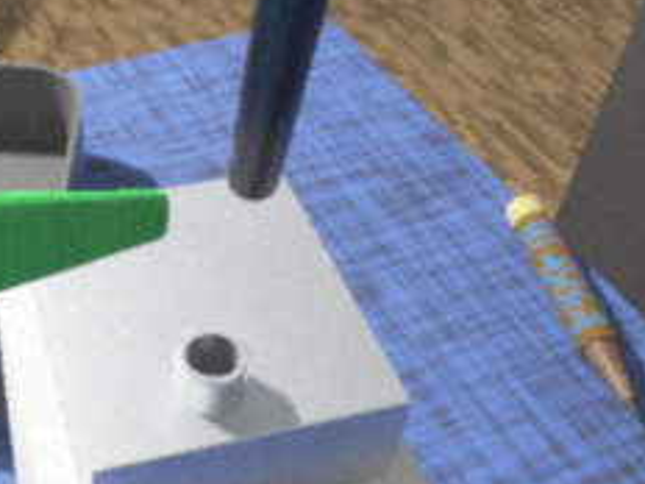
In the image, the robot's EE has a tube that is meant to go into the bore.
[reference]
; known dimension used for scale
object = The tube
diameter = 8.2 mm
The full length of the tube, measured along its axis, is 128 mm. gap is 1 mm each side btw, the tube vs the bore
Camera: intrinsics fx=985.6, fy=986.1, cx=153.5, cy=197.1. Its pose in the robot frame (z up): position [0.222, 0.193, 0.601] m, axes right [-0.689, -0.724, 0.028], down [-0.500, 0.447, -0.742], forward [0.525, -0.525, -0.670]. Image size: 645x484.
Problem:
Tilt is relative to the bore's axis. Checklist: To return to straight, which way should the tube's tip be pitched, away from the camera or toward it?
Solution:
The tip should be pitched 21° toward the camera.

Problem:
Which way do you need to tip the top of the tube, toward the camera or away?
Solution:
away

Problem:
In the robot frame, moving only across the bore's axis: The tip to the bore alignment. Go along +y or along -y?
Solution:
+y

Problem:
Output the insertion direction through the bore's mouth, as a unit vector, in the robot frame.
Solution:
[0.00, 0.00, -1.00]

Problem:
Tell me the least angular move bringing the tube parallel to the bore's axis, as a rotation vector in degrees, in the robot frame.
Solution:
[16, 15, 0]

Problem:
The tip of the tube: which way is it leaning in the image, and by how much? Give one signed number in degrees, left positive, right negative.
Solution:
2°

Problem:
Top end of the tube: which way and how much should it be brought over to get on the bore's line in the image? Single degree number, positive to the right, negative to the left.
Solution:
-2°
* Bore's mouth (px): (212, 355)
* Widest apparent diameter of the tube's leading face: 54 px
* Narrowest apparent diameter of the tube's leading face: 47 px
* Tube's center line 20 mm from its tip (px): (268, 108)
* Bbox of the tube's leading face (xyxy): [226, 154, 280, 201]
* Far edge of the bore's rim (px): (215, 333)
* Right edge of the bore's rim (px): (240, 358)
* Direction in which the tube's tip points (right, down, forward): [-0.01, 0.44, 0.90]
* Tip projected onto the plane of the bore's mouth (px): (230, 356)
